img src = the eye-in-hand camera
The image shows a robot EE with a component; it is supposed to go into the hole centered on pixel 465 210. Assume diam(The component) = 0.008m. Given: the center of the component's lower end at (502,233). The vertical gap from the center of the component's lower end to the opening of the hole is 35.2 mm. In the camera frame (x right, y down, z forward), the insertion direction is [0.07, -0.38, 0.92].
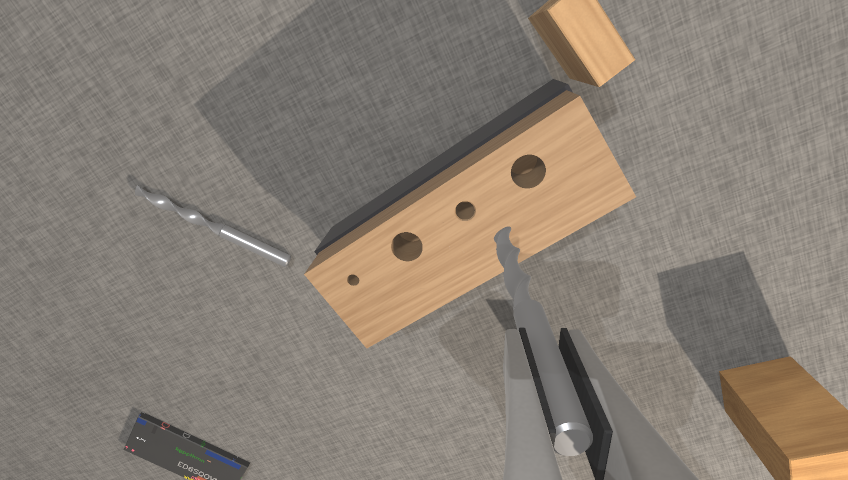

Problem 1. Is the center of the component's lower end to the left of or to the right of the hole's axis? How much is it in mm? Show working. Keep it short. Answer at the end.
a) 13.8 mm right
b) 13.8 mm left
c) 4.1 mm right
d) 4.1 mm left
Leading end at (502,233), hole at (465,210)
Gap along the axis ≈ 35.2 mm
Pushed straight in, it lands at (496,204)
Its miss has a component of 31.5 px to the right
Scale that way ≈ 2.28 px/mm
Offset = 31.5 / 2.28 = 13.8 mm
=> a
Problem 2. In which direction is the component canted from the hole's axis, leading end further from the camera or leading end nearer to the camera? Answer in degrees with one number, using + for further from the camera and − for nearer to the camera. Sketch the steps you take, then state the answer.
If it were straight, the component would be seen about 22° from end-on
It's seen about 23° from end-on
Its back end leans 23 - 22 = 1° further from the camera, so its leading end points nearer to the camera
=> -1
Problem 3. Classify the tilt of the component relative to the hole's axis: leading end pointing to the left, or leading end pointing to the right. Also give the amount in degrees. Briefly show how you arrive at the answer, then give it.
Leading end at (502,233)
50 mm back along its center line: (525,302)
If it were straight, that would be at (517,301)
The difference has a component of 7.9 px to the right
At about 3.72 px/mm, that's 7.9 / 3.72 = 2.1 mm
Its back end leans asin(2.1 / 50) = 2° that way, so its leading end points to the left
=> Left, 2°
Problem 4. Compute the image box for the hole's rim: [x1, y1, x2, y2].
[455, 201, 474, 220]
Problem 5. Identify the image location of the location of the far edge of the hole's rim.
(466,220)
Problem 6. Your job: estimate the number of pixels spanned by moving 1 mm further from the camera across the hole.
2.1
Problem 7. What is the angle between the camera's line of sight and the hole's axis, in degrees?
19°
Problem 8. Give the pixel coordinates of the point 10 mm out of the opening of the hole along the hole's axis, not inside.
(465,218)
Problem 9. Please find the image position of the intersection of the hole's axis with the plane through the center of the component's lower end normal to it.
(465,241)
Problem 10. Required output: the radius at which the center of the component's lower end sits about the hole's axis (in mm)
13.9 mm
